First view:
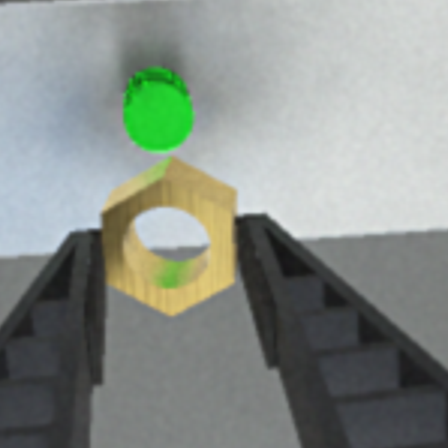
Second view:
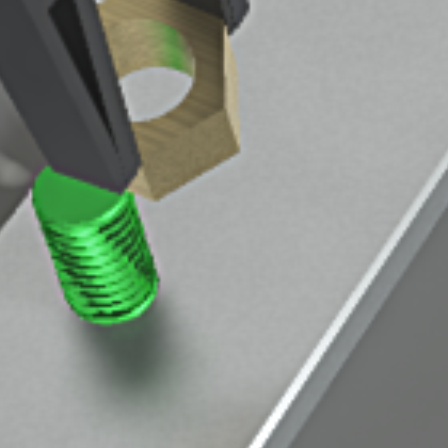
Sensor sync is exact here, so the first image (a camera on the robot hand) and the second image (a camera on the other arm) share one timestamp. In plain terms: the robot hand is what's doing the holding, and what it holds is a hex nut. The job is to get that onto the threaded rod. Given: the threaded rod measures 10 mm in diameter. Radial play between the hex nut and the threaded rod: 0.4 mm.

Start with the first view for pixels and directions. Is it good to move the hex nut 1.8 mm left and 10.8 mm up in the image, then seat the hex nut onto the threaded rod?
Not yet. Swing the hex nut's tail end 10° right and 6° up in the image, pivoting on its leading end. Then make that move, and slide it straight on.
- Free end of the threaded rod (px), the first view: [158, 119]
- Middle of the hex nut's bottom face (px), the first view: [176, 222]
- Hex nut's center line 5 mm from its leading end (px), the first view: [170, 237]
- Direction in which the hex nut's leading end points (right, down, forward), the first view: [0.11, -0.31, 0.95]
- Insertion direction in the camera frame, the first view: [-0.06, -0.21, 0.98]
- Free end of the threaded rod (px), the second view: [79, 187]
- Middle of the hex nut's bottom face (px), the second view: [154, 117]
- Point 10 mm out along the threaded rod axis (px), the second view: [58, 120]
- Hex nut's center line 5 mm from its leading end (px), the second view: [143, 89]
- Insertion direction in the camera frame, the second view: [0.00, 0.53, 0.85]
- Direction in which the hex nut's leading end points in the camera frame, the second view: [-0.01, 0.35, 0.94]
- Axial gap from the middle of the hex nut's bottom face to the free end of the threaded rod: 14.4 mm
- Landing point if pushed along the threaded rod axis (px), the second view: [180, 214]
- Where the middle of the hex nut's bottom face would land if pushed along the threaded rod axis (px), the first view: [172, 194]
